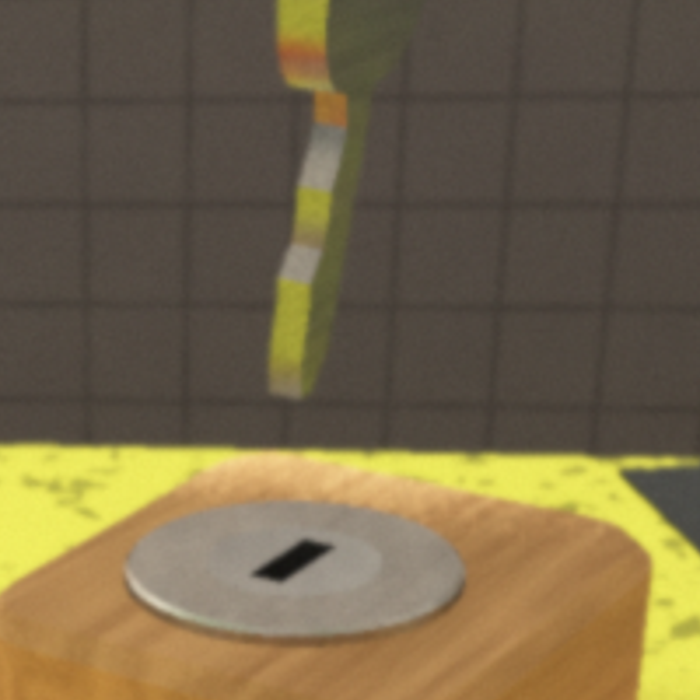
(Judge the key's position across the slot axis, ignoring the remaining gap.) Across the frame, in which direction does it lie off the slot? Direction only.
left
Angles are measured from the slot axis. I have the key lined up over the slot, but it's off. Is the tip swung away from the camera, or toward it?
Toward the camera.
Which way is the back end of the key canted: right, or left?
It's canted right.
